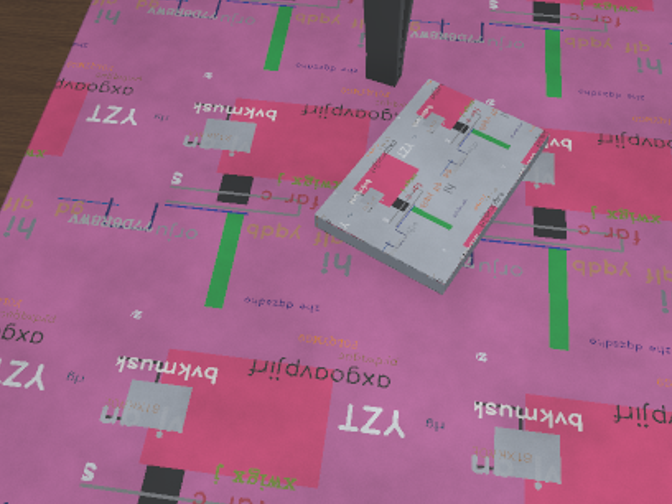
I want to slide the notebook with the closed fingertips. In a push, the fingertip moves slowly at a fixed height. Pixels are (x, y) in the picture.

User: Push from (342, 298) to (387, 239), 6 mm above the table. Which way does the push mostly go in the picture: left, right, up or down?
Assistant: up

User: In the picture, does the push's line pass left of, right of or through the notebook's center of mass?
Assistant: Through it

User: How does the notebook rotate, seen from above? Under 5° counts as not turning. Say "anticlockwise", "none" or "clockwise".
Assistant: none
